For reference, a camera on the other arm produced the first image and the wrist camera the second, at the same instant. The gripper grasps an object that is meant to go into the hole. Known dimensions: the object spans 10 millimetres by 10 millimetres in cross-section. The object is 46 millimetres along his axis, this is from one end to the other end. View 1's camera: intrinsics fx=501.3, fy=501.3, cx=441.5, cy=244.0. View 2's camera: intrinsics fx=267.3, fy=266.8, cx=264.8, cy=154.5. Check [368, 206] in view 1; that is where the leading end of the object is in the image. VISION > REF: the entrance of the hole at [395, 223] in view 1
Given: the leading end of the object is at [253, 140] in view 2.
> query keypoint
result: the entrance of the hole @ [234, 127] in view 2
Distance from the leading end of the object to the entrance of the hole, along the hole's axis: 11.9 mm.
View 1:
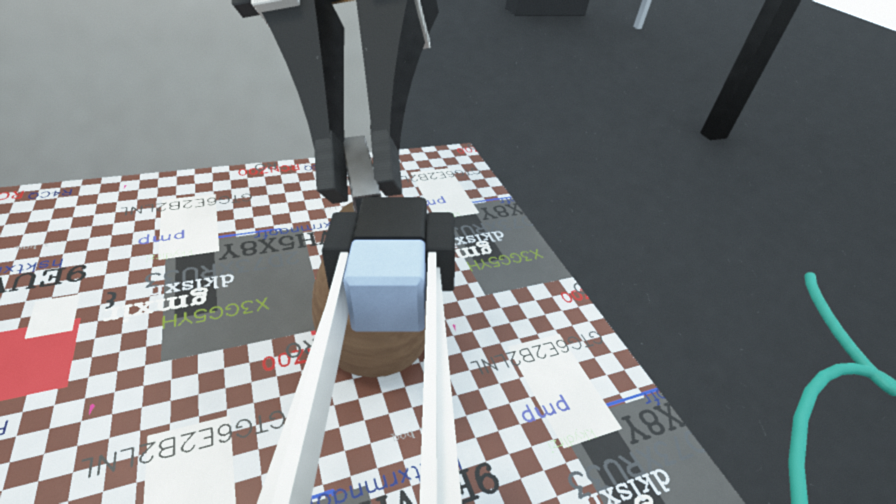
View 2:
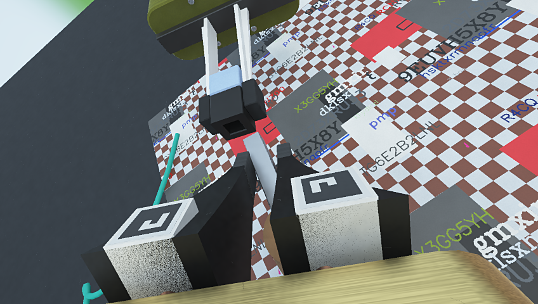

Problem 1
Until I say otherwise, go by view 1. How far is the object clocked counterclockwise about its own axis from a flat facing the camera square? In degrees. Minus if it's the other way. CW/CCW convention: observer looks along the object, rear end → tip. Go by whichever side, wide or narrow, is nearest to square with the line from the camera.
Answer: 5.0

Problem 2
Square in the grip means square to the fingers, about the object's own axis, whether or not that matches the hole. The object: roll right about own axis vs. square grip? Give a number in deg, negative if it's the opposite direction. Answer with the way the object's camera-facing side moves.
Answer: 8.6

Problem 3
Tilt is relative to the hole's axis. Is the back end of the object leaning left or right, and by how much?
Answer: Left, 13.7°

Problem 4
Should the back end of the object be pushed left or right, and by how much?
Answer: Right, 13.7°

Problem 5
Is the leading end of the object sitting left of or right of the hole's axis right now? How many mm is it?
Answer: Left, 10.2 mm

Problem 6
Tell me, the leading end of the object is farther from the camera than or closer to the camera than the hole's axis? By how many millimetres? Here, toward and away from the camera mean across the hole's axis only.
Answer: Farther, 3.3 mm

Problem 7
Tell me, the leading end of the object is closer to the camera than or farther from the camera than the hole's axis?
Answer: Farther
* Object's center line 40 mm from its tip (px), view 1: [355, 153]
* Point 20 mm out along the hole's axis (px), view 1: [399, 192]
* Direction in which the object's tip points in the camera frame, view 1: [0.24, 0.61, -0.76]
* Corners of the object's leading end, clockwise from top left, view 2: [242, 139], [258, 131], [264, 140], [249, 148]
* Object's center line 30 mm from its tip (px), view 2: [272, 183]
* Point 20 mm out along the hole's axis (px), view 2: [236, 156]
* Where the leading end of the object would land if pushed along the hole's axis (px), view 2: [251, 123]
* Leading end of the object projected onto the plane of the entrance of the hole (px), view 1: [364, 226]

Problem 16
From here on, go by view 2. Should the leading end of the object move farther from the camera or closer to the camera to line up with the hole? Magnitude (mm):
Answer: Farther, 2.8 mm

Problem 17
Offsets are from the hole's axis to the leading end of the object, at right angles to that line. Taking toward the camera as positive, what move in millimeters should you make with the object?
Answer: -2.8 mm
